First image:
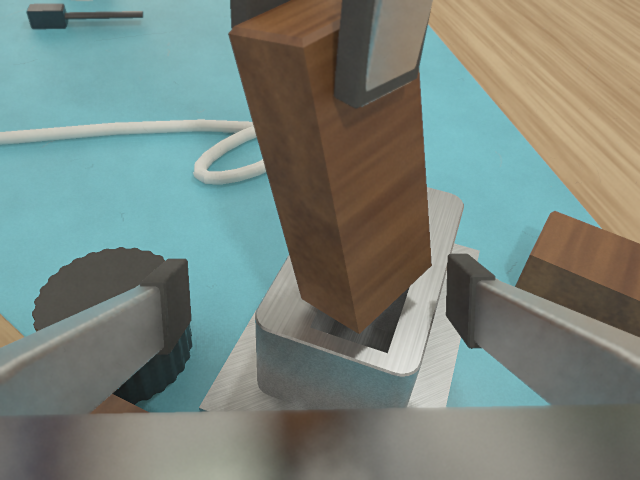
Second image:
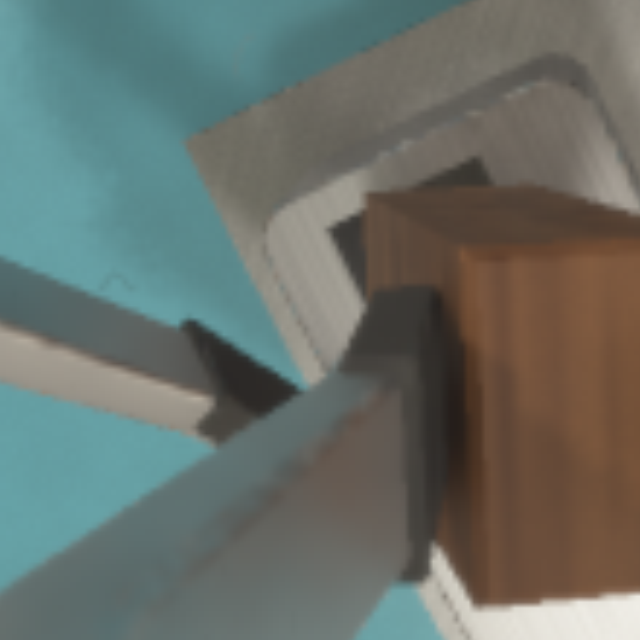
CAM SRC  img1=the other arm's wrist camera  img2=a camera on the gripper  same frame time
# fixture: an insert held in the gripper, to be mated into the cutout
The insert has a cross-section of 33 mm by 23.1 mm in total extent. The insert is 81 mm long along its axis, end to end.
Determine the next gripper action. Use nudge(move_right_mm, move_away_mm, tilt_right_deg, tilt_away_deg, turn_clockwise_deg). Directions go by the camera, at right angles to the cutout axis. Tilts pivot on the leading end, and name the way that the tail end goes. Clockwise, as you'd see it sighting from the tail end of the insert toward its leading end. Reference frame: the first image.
nudge(0.0, 0.1, 14, -2, -24)
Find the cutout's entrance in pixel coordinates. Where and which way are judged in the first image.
(364, 298)
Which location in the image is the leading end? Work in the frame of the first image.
(367, 285)
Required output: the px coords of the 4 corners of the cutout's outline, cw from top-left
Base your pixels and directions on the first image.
(345, 252), (414, 273), (387, 353), (309, 327)
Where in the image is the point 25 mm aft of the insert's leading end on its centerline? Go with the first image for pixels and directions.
(356, 219)
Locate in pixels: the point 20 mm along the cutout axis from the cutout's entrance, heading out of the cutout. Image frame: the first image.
(373, 253)
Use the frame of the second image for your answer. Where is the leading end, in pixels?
(452, 309)
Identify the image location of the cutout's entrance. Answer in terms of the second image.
(455, 299)
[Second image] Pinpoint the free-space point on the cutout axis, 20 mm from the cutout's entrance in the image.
(445, 335)
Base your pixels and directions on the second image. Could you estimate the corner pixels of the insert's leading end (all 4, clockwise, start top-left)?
(371, 199), (523, 192), (530, 415), (381, 426)
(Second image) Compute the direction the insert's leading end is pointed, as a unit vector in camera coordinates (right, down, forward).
[-0.23, -0.09, 0.97]
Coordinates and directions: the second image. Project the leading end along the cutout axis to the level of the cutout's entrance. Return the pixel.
(455, 298)
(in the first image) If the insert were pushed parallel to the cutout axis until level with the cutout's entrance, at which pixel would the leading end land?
(364, 299)
